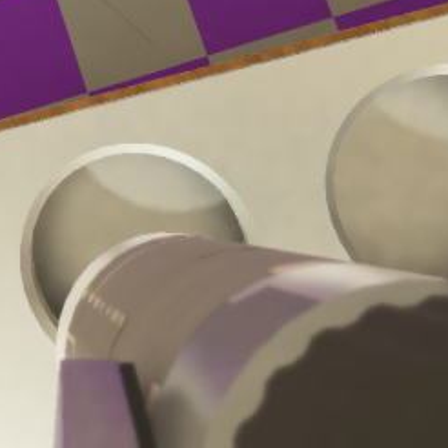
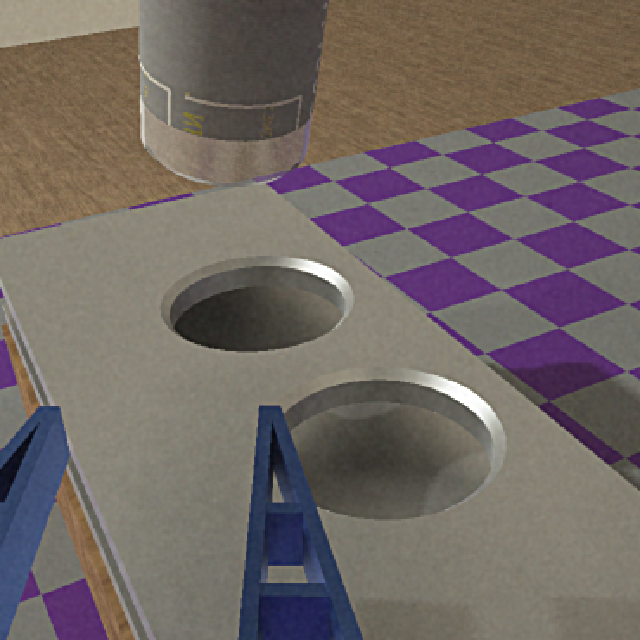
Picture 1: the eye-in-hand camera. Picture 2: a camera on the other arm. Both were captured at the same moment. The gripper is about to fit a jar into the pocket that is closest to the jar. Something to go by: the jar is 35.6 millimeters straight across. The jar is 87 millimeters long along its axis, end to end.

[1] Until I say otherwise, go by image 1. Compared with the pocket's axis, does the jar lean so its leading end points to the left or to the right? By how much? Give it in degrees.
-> 11 deg left
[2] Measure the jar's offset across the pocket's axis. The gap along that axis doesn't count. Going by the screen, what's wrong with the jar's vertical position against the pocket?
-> It's low
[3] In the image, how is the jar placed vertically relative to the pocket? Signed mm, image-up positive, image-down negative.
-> -4.9 mm
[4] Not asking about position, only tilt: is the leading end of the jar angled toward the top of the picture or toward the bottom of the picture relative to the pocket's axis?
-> down
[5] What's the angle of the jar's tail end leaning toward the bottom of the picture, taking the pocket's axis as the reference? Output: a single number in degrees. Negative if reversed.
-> -7
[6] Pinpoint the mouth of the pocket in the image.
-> (138, 263)
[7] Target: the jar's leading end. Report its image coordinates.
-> (171, 352)
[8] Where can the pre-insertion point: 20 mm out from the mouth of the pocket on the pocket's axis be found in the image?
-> (142, 286)
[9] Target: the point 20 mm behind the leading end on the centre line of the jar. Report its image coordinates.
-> (211, 381)
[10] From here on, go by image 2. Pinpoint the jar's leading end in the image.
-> (224, 146)
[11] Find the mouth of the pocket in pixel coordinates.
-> (257, 299)
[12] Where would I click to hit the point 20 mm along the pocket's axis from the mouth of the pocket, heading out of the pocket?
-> (251, 224)
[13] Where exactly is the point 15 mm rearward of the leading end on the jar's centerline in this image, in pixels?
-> (228, 79)
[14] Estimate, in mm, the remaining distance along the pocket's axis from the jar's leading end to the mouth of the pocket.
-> 40.0 mm
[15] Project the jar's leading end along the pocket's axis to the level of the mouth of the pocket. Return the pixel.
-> (239, 309)
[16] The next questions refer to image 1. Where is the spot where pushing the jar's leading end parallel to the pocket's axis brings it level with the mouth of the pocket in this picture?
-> (157, 289)
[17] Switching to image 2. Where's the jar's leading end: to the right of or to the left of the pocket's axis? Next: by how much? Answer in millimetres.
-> 4.6 mm left
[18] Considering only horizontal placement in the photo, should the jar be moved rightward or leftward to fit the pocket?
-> It should be moved rightward.
